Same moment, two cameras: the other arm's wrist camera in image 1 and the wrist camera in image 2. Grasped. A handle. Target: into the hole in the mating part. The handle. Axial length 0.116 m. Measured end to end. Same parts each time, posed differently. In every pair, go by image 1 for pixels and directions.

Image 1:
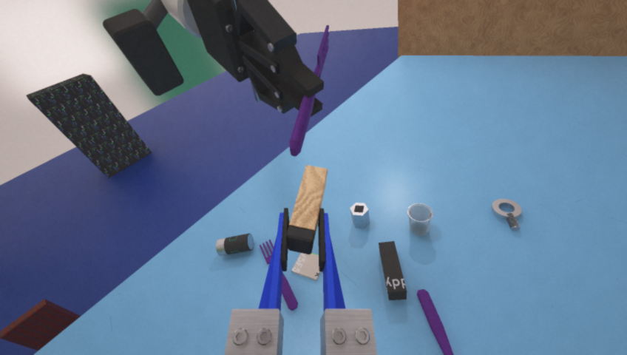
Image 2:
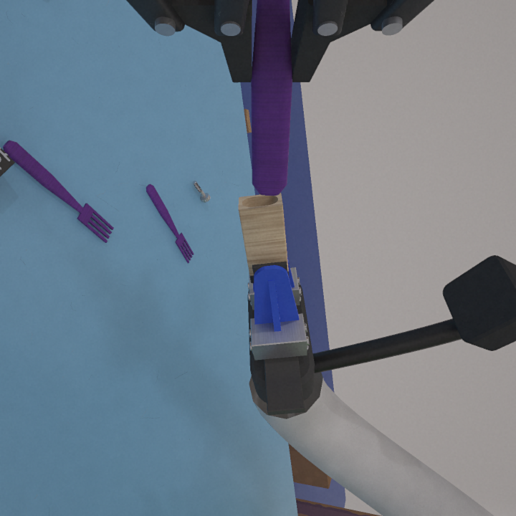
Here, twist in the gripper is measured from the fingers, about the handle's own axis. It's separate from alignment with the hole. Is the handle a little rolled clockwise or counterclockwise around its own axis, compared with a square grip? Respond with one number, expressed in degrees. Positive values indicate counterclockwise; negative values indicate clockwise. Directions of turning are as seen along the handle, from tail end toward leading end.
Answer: -3
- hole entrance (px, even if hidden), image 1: (316, 176)
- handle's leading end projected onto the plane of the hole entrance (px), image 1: (288, 167)

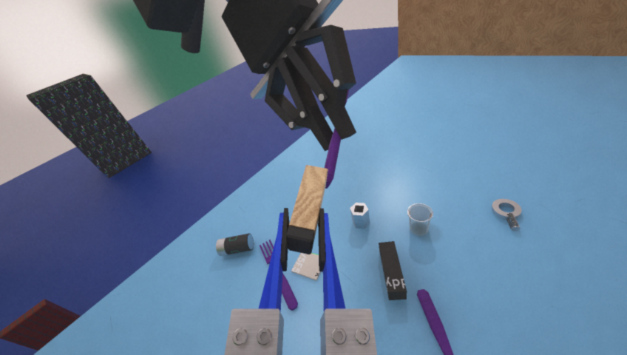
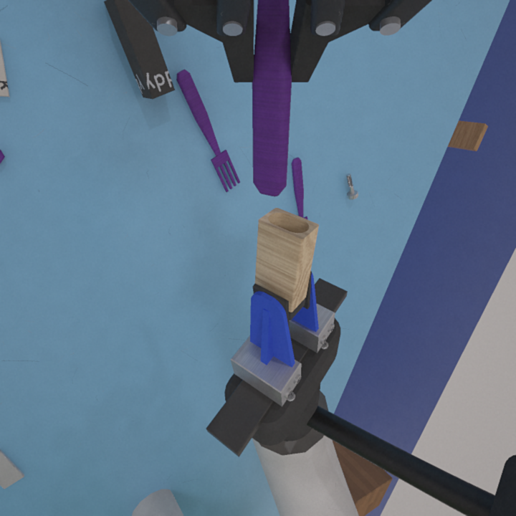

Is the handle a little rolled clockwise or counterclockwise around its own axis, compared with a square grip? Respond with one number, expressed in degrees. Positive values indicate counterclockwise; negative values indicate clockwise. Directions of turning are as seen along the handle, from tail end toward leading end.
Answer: -26
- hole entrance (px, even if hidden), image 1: (316, 176)
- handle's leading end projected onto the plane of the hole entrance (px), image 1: (324, 191)

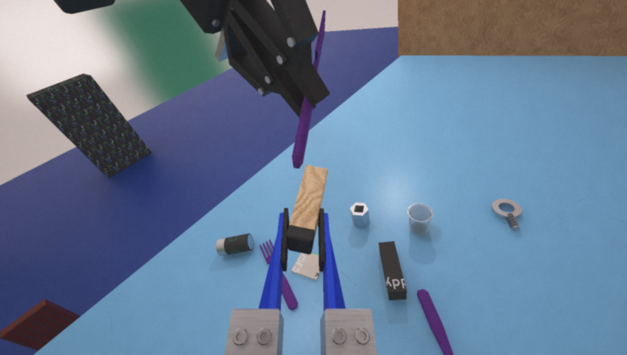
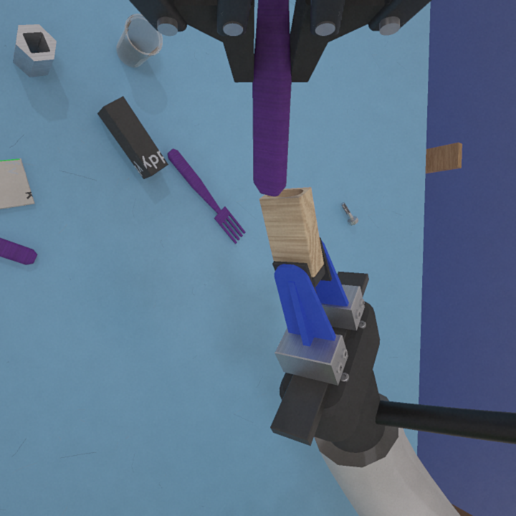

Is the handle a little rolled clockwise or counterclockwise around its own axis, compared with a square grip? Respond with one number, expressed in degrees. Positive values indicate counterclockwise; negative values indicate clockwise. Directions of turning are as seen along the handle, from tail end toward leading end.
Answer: -29

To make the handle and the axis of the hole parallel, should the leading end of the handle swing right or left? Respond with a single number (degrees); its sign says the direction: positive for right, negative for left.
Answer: -5
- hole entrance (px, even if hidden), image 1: (316, 176)
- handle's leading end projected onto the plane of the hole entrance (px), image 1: (294, 172)
